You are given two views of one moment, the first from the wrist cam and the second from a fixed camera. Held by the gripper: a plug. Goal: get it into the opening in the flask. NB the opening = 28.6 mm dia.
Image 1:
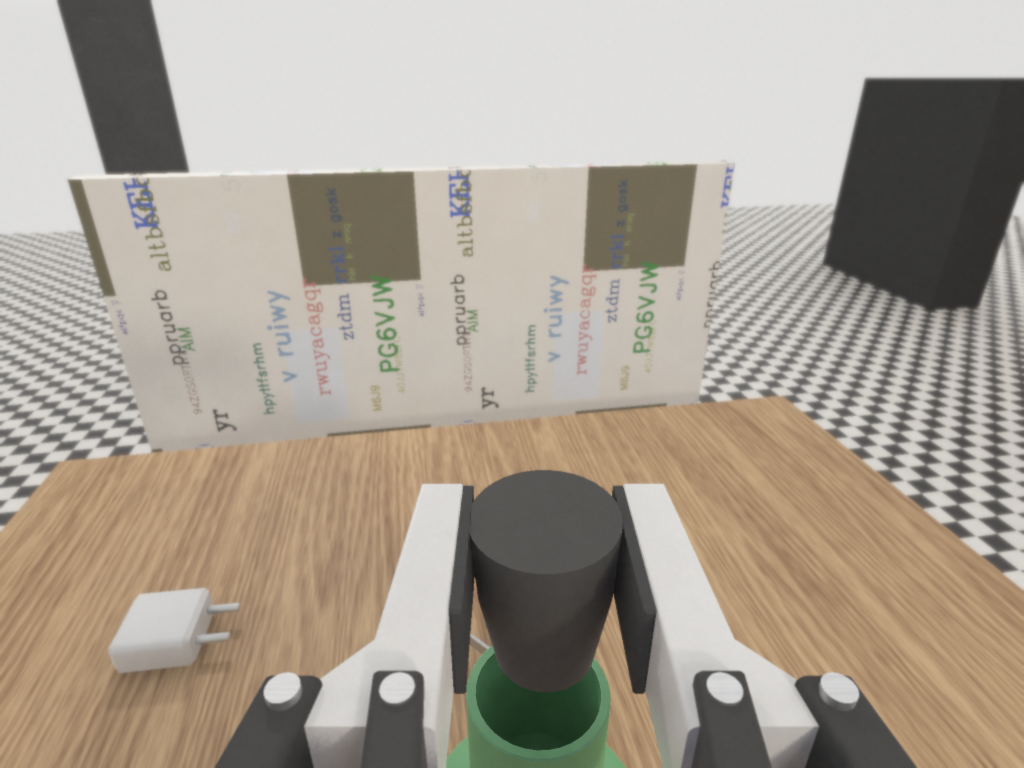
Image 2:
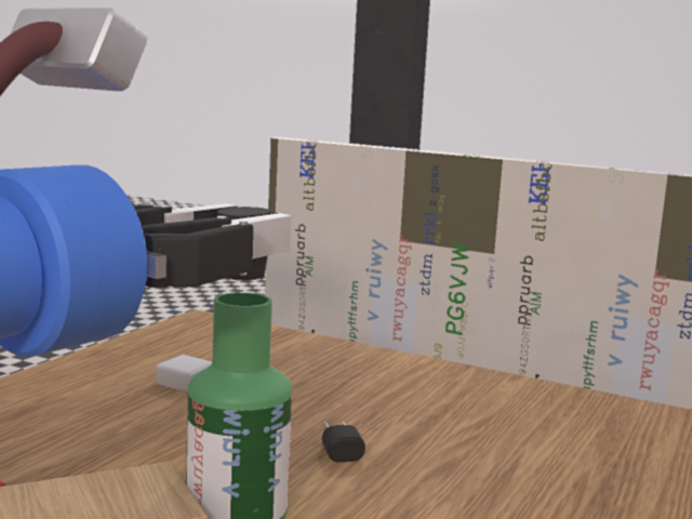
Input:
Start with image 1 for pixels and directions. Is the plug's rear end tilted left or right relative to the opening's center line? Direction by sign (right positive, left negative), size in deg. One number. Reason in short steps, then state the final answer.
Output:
Bottom at (544, 646)
30 mm back along its center line: (544, 543)
If it were straight, that would be at (548, 539)
The difference has a component of 3.5 px left
At about 5.1 px/mm, that's 3.5 / 5.1 = 0.7 mm
Its rear end leans asin(0.7 / 30) = 1° that way, so its bottom points right
Answer: -1

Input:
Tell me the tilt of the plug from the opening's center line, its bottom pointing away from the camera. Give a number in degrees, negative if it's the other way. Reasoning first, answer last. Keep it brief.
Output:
Bottom at (544, 646)
30 mm back along its center line: (544, 543)
If it were straight, that would be at (548, 539)
The difference has a component of 4.0 px closer to the camera
At about 3.43 px/mm, that's 4.0 / 3.43 = 1.2 mm
Its rear end leans asin(1.2 / 30) = 2° that way, so its bottom points farther from the camera
Answer: 2

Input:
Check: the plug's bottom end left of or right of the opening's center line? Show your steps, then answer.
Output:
Bottom at (544, 646), opening at (538, 689)
Gap along the axis ≈ 13.7 mm
Pushed straight in, it lands at (543, 688)
Its miss has a component of 5.0 px right
Scale that way ≈ 4.38 px/mm
Offset = 5.0 / 4.38 = 1.1 mm
Answer: right
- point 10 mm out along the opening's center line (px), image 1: (539, 658)
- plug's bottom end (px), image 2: (245, 276)
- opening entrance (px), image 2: (243, 299)
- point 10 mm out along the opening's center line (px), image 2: (243, 282)
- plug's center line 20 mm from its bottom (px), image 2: (244, 241)
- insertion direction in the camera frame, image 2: [-0.05, 0.98, 0.20]
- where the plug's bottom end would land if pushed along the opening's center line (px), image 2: (244, 299)

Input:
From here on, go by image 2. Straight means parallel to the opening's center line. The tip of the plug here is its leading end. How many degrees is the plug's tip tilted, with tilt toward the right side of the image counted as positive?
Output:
3°

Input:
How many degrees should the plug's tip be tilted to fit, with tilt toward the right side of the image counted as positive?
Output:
-3°

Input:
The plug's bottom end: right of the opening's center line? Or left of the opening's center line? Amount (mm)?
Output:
0.9 mm right
